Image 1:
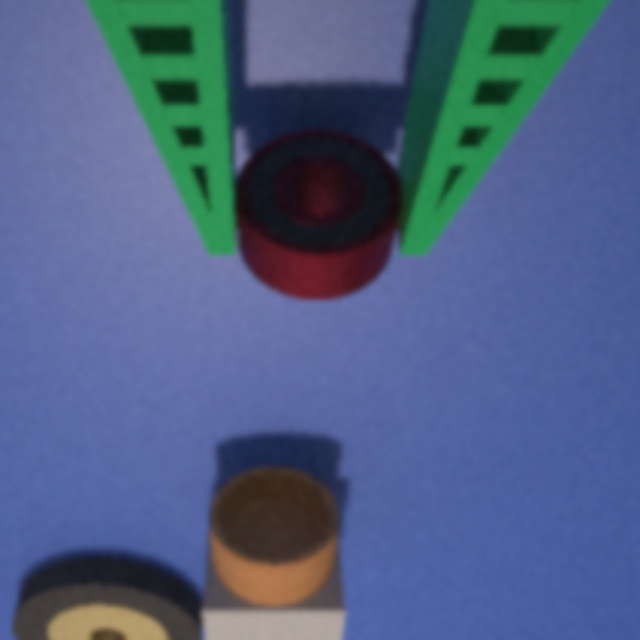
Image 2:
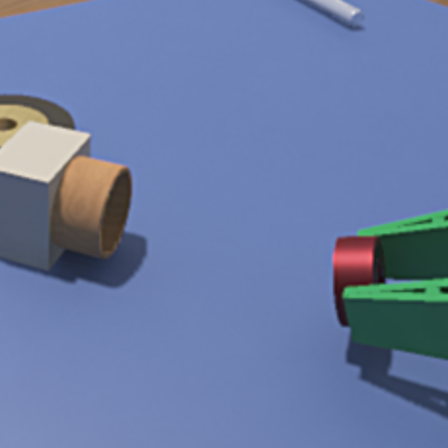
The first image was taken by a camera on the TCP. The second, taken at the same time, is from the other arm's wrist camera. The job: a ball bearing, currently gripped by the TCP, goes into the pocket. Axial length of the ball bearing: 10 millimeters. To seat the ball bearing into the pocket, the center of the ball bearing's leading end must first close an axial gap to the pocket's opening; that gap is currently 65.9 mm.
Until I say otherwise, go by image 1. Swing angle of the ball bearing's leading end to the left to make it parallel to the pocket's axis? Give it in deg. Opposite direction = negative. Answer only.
-1

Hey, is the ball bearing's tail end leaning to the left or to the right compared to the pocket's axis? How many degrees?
right, 1°

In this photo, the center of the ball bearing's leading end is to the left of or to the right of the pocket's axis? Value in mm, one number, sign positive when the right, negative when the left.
5.5

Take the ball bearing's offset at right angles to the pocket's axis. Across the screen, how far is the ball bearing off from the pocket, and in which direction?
5.5 mm to the right

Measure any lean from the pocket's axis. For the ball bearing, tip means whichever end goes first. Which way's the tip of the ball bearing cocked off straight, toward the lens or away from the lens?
Away

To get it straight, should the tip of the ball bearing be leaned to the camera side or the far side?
Lean it 18° to the camera side.
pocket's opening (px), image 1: (274, 512)
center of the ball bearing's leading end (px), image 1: (315, 237)
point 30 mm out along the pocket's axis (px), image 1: (275, 410)
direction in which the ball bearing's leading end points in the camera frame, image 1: [0.00, 0.40, 0.92]
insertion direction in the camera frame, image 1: [0.00, 0.66, 0.75]
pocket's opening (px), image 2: (116, 213)
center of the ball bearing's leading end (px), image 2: (341, 281)
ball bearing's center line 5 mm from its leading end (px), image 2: (361, 281)
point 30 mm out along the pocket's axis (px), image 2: (215, 237)
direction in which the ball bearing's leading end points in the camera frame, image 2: [-0.88, 0.05, 0.47]
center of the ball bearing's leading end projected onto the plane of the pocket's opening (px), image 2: (110, 222)
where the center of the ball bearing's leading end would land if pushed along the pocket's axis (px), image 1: (299, 512)

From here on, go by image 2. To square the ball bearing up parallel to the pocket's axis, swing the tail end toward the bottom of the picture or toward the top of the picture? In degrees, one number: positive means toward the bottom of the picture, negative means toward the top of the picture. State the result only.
15
